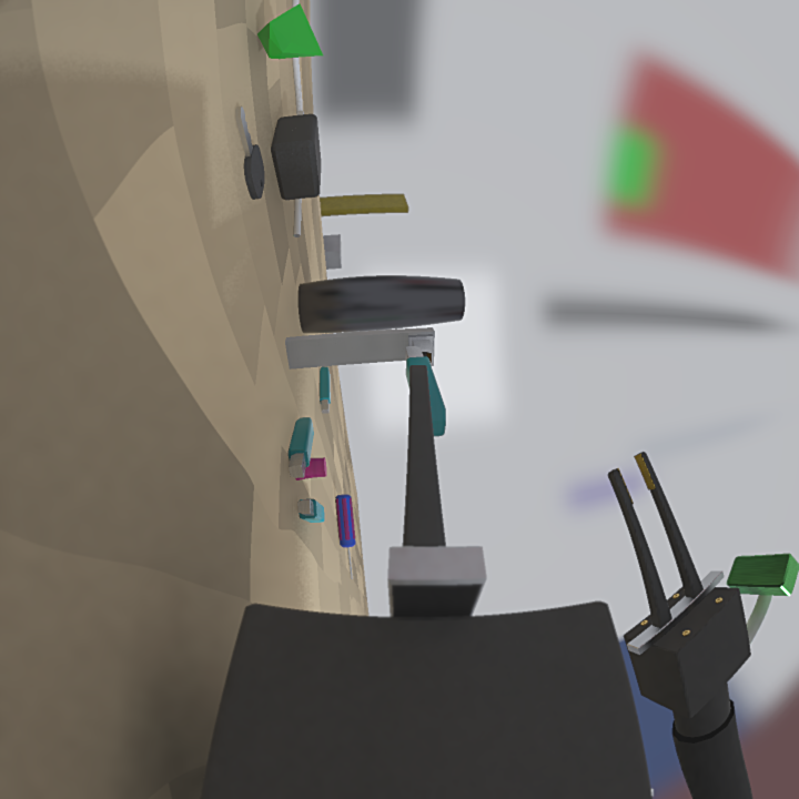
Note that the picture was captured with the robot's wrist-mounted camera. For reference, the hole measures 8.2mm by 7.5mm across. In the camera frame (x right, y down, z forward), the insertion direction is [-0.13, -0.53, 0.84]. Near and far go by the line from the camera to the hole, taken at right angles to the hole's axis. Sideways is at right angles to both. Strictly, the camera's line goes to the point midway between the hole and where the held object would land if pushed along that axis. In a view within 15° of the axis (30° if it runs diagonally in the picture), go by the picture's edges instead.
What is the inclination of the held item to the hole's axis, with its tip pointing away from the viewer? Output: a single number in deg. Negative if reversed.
-7
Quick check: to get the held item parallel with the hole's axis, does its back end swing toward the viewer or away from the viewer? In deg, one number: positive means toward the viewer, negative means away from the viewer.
+7
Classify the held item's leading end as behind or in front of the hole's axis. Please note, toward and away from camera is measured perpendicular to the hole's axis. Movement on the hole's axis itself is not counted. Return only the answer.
in front
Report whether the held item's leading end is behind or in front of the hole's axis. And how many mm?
16 mm in front
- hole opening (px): (425, 358)
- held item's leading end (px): (412, 352)
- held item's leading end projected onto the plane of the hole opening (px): (407, 338)
